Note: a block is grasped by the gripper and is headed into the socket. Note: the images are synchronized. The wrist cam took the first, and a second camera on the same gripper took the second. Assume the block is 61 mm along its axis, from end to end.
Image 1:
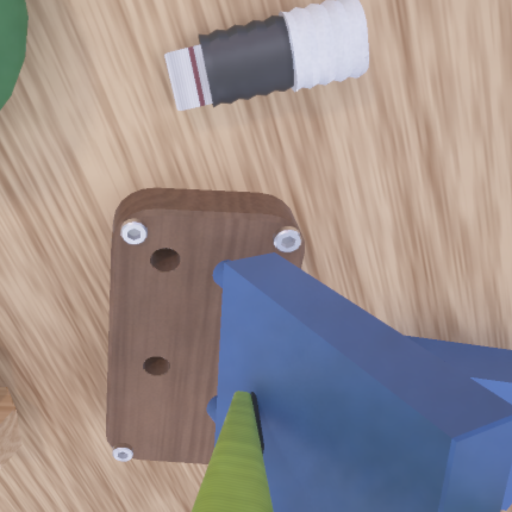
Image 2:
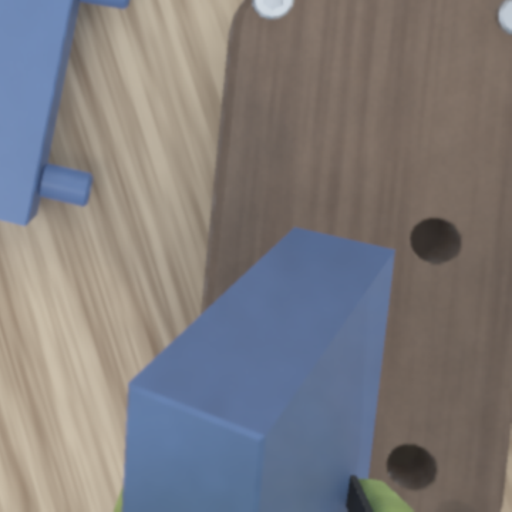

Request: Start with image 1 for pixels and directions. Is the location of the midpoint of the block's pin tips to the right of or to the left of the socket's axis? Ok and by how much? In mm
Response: 14 mm right

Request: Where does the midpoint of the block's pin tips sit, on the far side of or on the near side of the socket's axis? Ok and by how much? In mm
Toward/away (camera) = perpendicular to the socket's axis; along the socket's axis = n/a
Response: 1 mm to the near side

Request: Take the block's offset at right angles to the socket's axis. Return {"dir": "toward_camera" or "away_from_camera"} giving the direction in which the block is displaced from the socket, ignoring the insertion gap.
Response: {"dir": "toward_camera"}

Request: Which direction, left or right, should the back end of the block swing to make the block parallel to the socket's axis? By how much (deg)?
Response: 25 degrees left

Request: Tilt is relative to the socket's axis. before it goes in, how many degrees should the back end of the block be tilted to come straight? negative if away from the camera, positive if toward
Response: -8°

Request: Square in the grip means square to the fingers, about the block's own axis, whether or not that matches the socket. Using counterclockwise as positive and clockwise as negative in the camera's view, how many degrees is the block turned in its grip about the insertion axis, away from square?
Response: +4°

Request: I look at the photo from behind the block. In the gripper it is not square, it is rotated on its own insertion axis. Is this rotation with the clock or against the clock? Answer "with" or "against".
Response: against

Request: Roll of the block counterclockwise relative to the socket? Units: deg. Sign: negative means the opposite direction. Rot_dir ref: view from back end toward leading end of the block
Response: 0
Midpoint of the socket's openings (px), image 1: x=160, y=316
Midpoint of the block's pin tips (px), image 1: x=219, y=340
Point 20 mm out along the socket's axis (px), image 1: x=163, y=378
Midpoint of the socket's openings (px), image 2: x=423, y=354
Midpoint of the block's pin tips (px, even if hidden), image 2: x=342, y=382
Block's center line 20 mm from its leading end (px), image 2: x=303, y=446
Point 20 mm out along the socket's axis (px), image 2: x=469, y=400
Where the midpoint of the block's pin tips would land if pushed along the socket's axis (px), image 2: x=329, y=360
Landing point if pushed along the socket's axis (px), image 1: x=214, y=309
